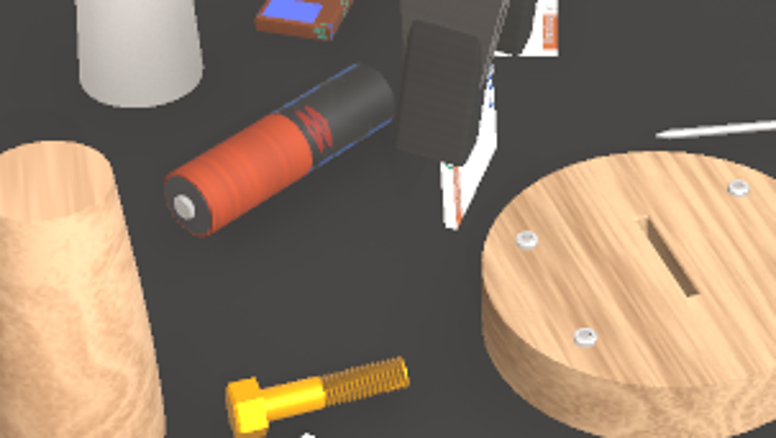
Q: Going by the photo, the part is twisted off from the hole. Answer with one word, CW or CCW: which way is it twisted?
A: CW
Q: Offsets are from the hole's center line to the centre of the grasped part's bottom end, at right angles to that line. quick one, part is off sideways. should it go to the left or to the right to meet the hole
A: to the right
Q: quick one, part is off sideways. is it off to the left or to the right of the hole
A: to the left
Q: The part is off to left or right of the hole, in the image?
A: Left
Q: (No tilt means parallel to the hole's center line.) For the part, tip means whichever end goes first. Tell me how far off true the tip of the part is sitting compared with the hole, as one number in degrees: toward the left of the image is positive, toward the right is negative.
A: -2.8°
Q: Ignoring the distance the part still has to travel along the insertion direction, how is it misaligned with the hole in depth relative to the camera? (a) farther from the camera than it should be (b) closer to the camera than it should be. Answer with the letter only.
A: b
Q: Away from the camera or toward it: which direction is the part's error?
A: Toward the camera.
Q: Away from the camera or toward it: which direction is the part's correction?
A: Away from the camera.
